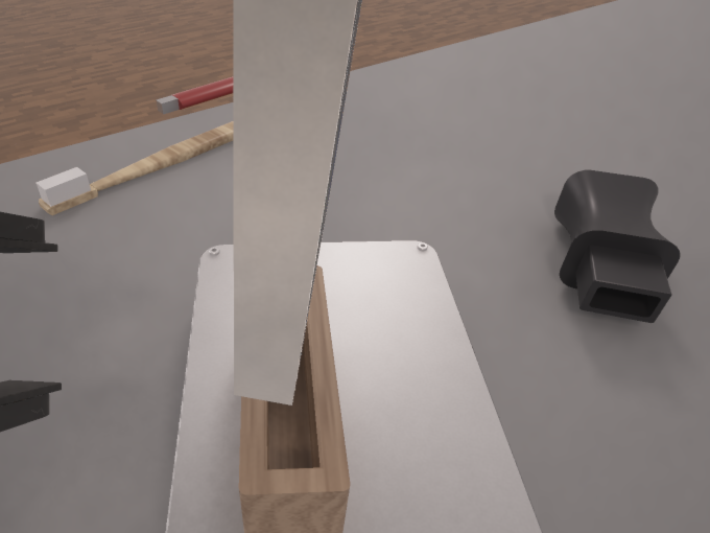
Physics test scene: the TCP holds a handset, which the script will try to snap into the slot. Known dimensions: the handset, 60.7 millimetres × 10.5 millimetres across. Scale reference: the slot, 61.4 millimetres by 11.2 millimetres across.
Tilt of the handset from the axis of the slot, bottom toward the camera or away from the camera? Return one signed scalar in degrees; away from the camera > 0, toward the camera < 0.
+7

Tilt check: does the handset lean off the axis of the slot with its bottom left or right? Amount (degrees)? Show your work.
Bottom at (289, 281)
50 mm back along its center line: (316, 44)
If it were straight, that would be at (289, 27)
The difference has a component of 26.0 px right
At about 6.8 px/mm, that's 26.0 / 6.8 = 3.8 mm
Its top leans asin(3.8 / 50) = 4° that way, so its bottom points left
=> Left, 4°

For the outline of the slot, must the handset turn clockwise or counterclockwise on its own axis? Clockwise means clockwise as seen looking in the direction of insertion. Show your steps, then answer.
Across its bottom, its midline runs from (270, 277) to (308, 284)
Matched to the slot, that would run from (269, 280) to (308, 281)
So it's rolled about 11° clockwise
=> Counterclockwise

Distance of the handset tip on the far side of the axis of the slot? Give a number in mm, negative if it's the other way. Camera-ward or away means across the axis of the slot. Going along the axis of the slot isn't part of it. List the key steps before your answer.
Bottom at (289, 281), slot at (288, 358)
Gap along the axis ≈ 27.8 mm
Pushed straight in, it lands at (289, 366)
Its miss has a component of 8.3 px toward the camera
Scale that way ≈ 3.03 px/mm
Offset = 8.3 / 3.03 = 2.7 mm
=> -2.7
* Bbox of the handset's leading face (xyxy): [240, 193, 324, 402]
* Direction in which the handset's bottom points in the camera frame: [-0.09, 0.63, 0.77]
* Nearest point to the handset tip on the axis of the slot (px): (288, 272)
